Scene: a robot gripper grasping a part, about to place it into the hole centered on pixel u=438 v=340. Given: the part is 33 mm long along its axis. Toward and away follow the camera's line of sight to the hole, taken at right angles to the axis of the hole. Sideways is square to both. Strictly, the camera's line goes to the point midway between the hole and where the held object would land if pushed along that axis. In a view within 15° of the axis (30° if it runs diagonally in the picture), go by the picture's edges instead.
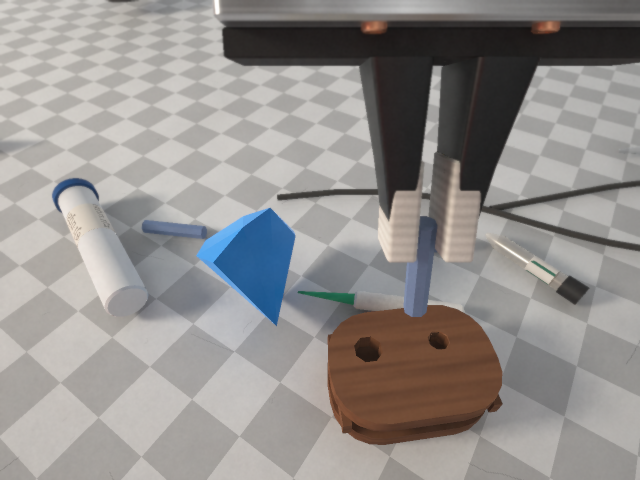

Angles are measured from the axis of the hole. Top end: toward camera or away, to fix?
toward
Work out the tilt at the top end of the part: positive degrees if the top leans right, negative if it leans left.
-8.2°
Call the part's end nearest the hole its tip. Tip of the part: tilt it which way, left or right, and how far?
8.2° to the left
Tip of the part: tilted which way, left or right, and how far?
8.2° to the right
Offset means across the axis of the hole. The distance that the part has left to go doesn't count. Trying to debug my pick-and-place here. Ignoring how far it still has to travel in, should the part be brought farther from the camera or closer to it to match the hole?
Farther
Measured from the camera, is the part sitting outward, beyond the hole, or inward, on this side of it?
Inward
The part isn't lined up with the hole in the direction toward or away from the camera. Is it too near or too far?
Too near
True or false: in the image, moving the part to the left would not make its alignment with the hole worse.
False
